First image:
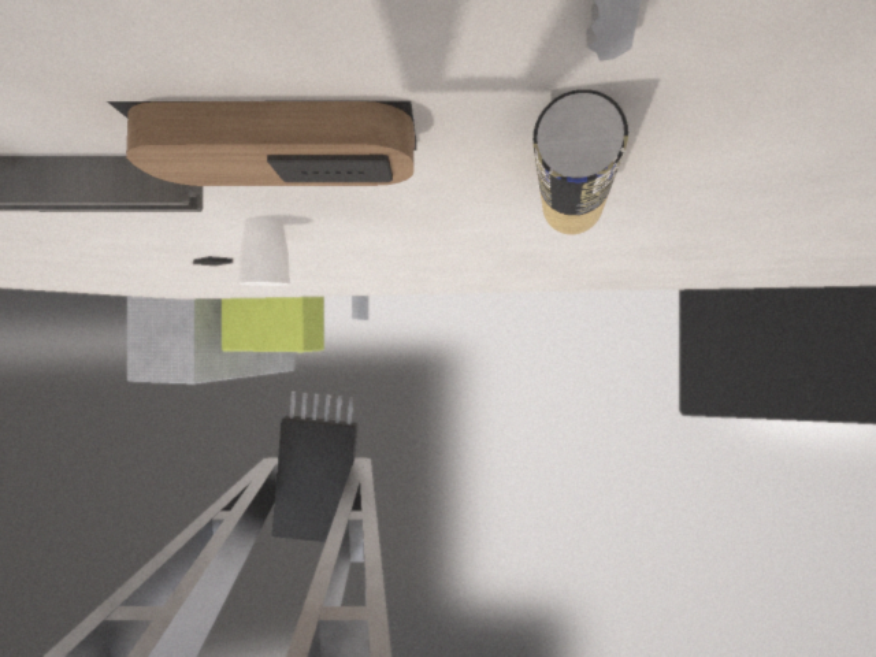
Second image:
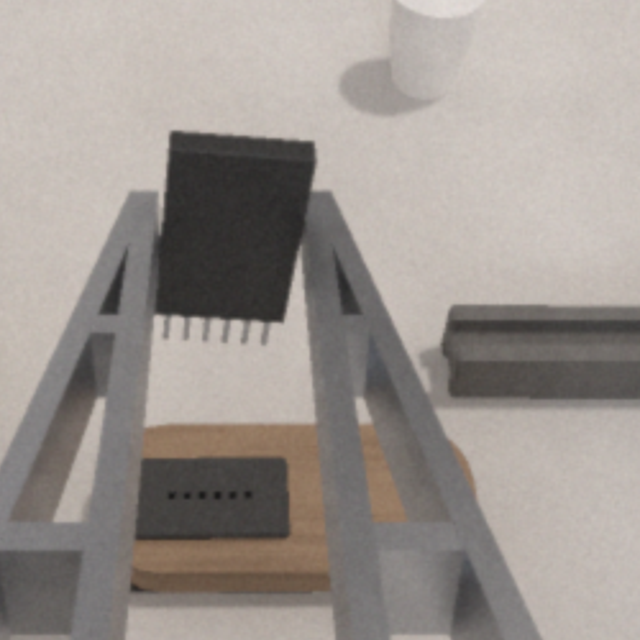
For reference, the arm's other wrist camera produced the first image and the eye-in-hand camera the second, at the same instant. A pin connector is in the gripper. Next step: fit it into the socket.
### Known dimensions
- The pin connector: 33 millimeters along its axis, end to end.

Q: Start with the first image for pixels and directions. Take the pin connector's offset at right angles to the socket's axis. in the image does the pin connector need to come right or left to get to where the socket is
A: right
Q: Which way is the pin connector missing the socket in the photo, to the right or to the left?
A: It's missing it to the left.
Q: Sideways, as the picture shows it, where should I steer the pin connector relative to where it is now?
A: Further right
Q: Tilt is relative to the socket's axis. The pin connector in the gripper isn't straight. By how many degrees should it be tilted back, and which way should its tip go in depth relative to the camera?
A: 11°, tip away from the camera
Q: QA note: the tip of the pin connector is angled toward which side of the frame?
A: Right
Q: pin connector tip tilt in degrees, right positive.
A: 4
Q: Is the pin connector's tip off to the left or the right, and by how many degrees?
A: The right, 4°
